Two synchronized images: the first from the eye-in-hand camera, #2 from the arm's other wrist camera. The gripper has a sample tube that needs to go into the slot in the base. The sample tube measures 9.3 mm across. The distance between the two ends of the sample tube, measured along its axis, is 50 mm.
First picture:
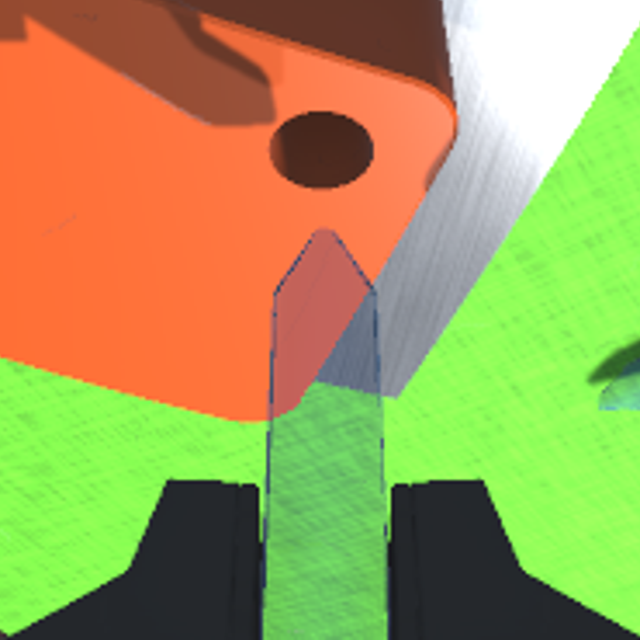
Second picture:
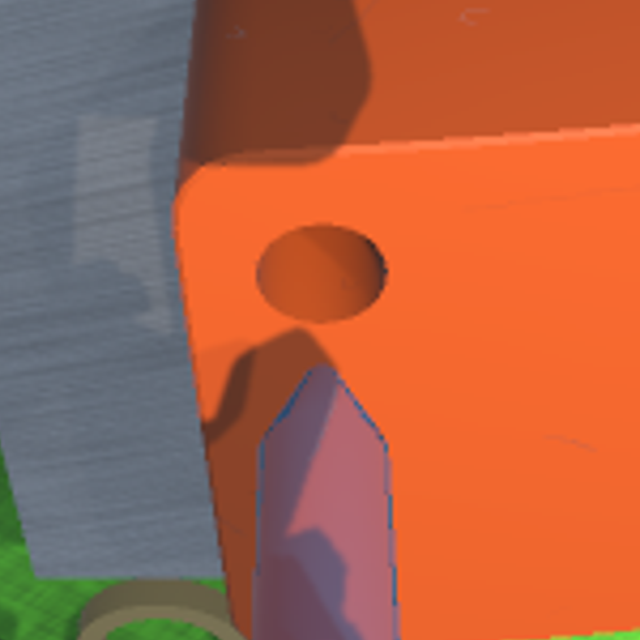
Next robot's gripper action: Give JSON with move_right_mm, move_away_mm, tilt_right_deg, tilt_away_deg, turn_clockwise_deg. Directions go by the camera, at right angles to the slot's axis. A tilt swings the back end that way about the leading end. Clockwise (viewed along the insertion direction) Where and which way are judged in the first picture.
{"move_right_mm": -0.4, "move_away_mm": 0.0, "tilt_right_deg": 0, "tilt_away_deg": 0, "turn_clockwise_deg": 0}
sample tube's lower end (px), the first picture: (325,236)
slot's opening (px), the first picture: (321,151)
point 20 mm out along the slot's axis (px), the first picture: (321,294)
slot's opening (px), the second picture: (321,275)
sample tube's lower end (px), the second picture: (322,376)
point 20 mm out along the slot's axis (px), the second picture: (325,449)
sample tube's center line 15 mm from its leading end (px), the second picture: (324,523)
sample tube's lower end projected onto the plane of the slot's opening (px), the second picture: (319,272)
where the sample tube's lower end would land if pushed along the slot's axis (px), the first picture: (324,151)
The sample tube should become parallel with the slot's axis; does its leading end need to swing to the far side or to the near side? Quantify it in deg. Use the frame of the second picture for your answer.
0.2° to the far side
